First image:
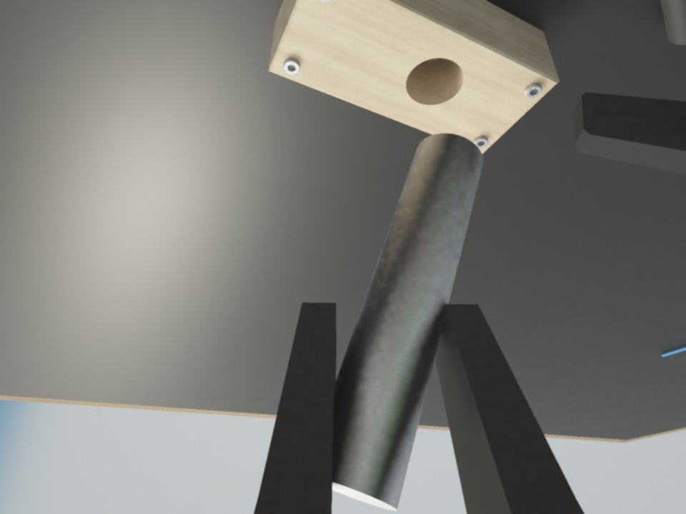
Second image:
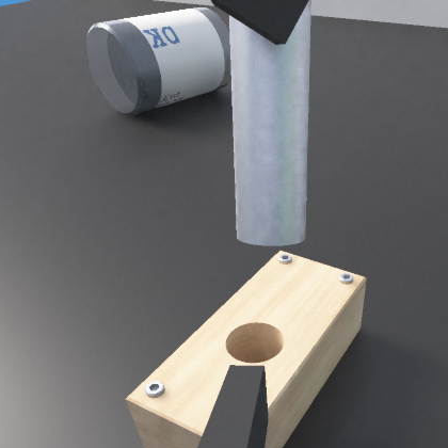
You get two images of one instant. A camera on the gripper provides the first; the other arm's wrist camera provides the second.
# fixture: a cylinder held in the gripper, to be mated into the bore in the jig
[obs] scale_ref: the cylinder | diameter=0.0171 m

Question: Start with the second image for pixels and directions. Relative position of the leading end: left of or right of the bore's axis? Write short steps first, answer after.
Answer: Leading end at x=271, y=237, bore at x=255, y=341
Gap along the axis ≈ 36.4 mm
Pushed straight in, it lands at x=275, y=341
Its miss has a component of 20.6 px right
Scale that way ≈ 3.35 px/mm
Offset = 20.6 / 3.35 = 6.1 mm
Final answer: right
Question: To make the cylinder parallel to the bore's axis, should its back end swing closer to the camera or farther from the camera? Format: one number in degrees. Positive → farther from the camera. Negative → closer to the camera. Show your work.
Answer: If it were straight, the cylinder would be seen about 58° from end-on
It's seen about 76° from end-on
Its back end leans 76 - 58 = 18° farther from the camera, so its leading end points closer to the camera
Final answer: -18
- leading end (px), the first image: x=449, y=158
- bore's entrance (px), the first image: x=434, y=82
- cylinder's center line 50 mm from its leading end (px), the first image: x=396, y=333
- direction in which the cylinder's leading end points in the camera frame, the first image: [0.32, -0.81, 0.48]
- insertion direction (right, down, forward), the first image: [0.01, -0.86, 0.51]
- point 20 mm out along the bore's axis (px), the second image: x=250, y=289
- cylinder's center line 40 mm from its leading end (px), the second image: x=270, y=54
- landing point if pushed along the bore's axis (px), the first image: x=436, y=65
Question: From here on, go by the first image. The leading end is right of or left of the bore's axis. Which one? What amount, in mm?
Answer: right, 1.2 mm
